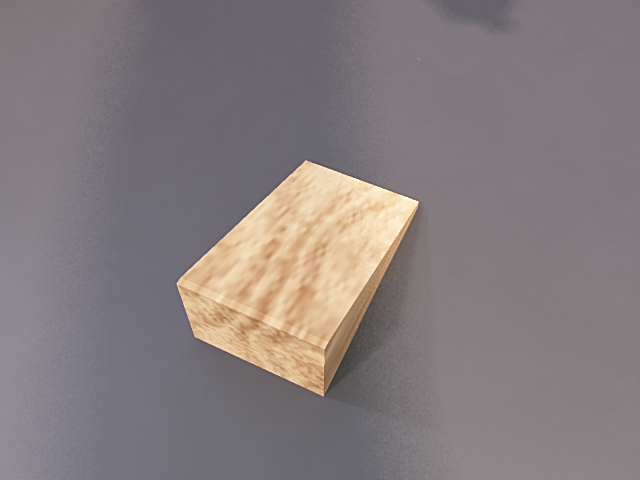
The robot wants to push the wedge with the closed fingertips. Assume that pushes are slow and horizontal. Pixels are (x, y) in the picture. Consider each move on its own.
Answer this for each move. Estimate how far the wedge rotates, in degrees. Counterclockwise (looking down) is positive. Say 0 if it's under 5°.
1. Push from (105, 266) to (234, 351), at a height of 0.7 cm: 34
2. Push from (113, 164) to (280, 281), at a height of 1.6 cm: 30
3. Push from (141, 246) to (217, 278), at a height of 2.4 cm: 20
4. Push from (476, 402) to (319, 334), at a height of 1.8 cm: -21
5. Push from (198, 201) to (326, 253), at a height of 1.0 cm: -26
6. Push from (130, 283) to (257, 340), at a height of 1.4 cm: 38
